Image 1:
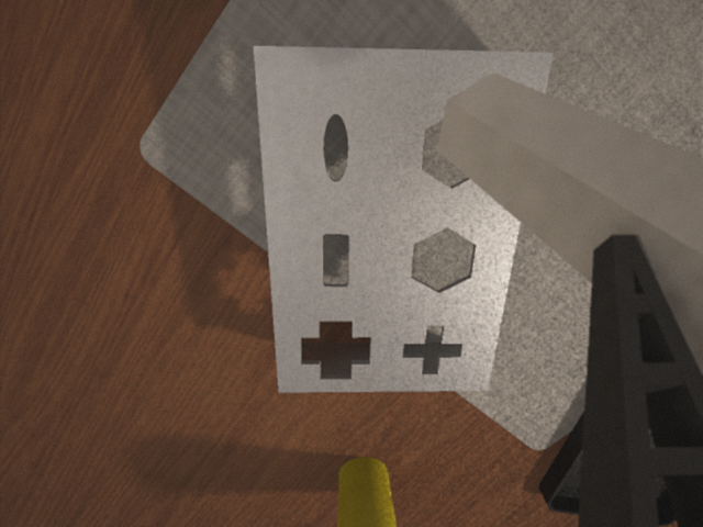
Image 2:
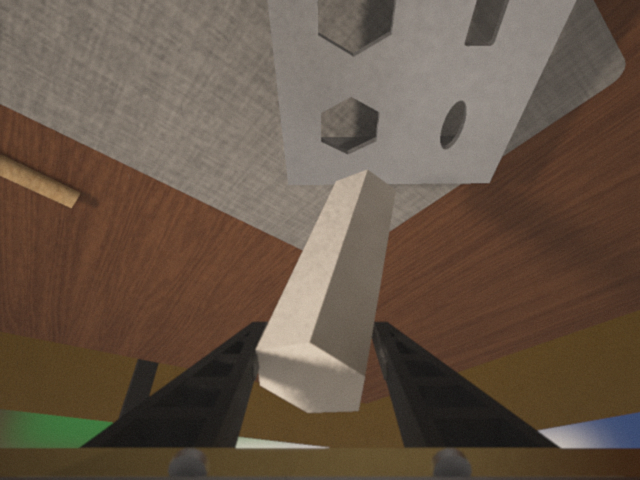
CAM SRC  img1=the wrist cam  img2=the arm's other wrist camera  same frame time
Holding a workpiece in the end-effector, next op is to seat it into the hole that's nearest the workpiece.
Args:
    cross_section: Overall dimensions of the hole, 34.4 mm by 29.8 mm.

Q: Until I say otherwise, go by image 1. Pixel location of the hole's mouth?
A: (456, 150)
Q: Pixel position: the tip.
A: (479, 125)
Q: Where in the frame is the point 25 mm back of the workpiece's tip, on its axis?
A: (524, 153)
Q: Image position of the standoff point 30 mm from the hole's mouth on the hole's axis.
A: (478, 160)
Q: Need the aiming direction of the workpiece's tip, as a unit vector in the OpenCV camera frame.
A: [-0.27, -0.60, 0.76]
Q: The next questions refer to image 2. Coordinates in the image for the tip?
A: (363, 200)
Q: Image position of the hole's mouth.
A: (349, 127)
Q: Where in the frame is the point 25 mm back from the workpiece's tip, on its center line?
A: (355, 229)
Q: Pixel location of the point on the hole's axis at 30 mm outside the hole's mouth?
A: (352, 164)
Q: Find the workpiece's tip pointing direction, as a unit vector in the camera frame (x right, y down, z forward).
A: [0.25, -0.57, 0.78]
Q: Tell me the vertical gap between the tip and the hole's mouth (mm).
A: 40.8
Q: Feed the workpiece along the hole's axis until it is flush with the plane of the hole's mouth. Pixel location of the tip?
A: (358, 148)
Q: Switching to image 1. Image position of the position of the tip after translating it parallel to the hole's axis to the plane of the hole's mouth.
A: (447, 119)
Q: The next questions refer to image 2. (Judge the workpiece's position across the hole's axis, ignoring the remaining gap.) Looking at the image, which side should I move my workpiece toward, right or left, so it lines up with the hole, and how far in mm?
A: Left, 3.4 mm
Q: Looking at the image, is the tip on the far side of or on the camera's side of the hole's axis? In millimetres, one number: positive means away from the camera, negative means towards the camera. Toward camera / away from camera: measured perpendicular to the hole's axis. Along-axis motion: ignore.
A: 13.6
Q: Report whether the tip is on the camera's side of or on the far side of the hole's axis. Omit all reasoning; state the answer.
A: far side
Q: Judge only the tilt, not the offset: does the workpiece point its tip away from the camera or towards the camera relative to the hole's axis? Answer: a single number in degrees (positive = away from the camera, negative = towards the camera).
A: 16.7
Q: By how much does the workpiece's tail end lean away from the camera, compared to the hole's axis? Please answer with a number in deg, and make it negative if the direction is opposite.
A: -16.7
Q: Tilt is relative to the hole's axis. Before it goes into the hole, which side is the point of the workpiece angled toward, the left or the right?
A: It's angled toward the right.
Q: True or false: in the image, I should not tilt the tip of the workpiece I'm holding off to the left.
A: False
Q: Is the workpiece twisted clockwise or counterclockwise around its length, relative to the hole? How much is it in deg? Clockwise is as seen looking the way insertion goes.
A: 0.8° clockwise
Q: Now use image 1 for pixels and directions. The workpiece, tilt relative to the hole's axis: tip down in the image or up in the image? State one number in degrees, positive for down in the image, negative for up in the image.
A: -10.1
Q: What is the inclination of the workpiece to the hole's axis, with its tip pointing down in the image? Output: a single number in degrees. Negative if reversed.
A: -10.1
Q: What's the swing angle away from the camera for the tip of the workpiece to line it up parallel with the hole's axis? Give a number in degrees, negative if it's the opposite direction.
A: 17.8
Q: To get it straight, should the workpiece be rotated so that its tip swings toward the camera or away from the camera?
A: Away from the camera
